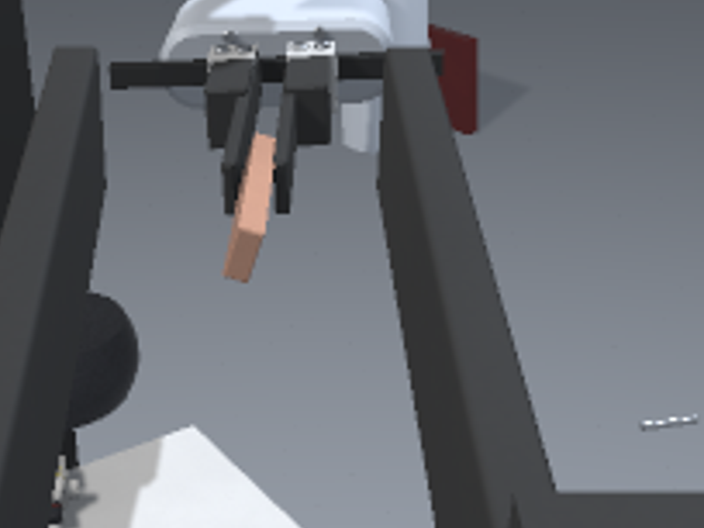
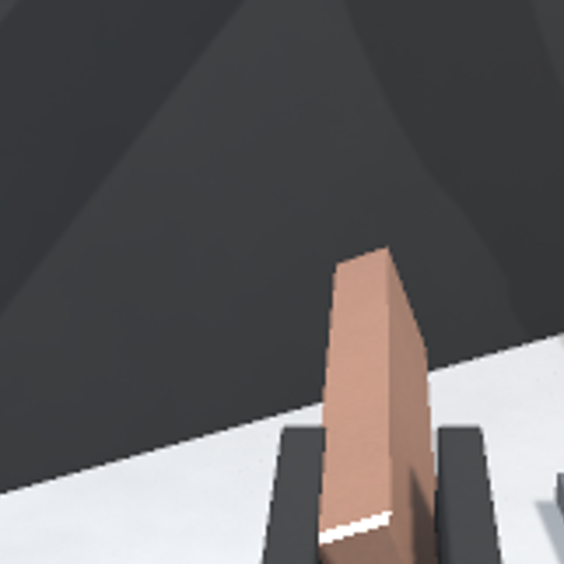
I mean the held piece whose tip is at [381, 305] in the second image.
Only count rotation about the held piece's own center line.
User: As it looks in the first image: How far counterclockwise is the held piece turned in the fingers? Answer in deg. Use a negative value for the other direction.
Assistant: -20

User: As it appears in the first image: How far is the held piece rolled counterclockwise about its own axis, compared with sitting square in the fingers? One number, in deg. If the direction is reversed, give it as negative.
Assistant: -20

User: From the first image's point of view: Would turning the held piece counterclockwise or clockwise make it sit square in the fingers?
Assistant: counterclockwise

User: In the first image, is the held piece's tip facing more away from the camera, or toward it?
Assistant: toward

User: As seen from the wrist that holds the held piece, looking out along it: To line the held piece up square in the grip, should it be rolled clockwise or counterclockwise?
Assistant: clockwise
